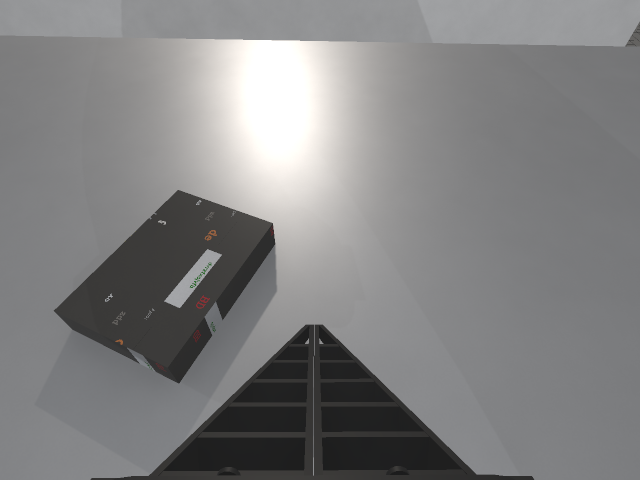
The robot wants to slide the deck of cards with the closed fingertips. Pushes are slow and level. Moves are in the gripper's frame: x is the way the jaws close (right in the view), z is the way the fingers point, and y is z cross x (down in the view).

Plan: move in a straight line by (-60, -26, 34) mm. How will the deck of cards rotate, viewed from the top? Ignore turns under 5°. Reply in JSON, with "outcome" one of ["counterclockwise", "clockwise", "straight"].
{"outcome": "counterclockwise"}
